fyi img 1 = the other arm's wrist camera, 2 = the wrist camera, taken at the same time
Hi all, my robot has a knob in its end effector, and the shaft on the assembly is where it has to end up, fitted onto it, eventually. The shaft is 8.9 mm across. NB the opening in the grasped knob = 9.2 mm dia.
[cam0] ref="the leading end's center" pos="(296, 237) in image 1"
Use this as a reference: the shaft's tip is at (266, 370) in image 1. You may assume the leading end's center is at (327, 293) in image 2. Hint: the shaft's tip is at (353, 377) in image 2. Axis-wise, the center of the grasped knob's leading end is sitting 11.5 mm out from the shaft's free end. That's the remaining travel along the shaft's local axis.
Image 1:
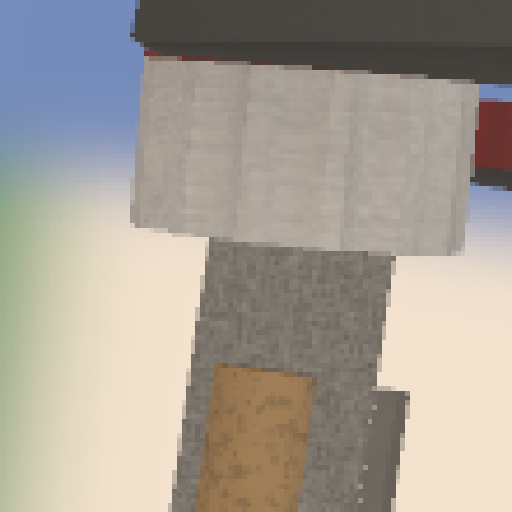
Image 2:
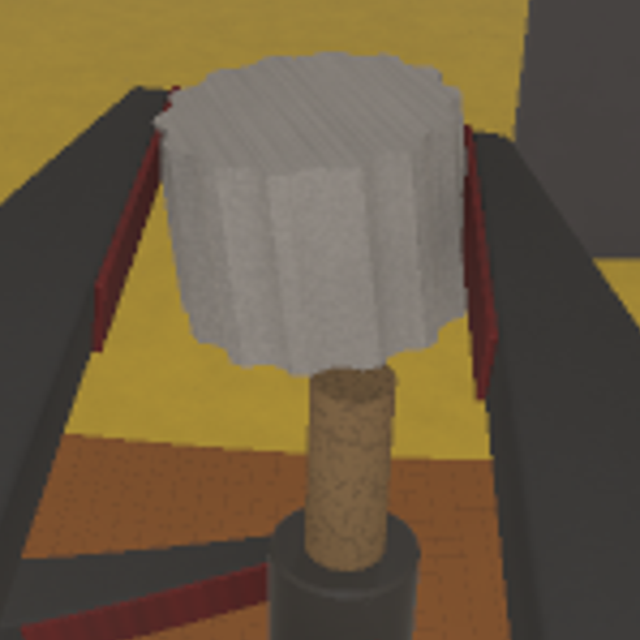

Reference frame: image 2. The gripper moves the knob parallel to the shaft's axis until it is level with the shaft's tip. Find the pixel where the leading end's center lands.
(323, 388)
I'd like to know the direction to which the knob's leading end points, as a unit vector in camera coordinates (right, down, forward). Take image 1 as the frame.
[-0.10, 0.98, 0.15]
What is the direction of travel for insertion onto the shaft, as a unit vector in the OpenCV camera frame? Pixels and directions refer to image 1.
[-0.14, 0.99, 0.02]
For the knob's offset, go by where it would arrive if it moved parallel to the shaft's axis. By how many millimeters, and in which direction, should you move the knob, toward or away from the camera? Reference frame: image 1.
3.5 mm away from the camera
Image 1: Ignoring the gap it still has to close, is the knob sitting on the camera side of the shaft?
Yes
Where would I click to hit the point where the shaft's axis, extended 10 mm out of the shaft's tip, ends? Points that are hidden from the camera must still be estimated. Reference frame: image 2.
(357, 297)
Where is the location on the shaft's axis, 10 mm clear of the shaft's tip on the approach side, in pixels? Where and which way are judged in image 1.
(282, 255)
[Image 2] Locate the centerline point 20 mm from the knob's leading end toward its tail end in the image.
(307, 107)
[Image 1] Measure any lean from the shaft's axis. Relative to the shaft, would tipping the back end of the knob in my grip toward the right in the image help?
Yes
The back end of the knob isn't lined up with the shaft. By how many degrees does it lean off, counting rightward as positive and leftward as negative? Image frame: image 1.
-3°
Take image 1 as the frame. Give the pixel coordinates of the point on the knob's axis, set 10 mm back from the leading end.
(307, 119)
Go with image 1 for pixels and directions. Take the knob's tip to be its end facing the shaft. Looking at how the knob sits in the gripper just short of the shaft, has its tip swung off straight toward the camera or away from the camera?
Its tip has swung 7° away from the camera.
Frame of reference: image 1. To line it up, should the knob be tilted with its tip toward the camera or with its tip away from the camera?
Tilt it 7° with its tip toward the camera.
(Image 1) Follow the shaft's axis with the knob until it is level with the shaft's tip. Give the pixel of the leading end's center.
(276, 372)
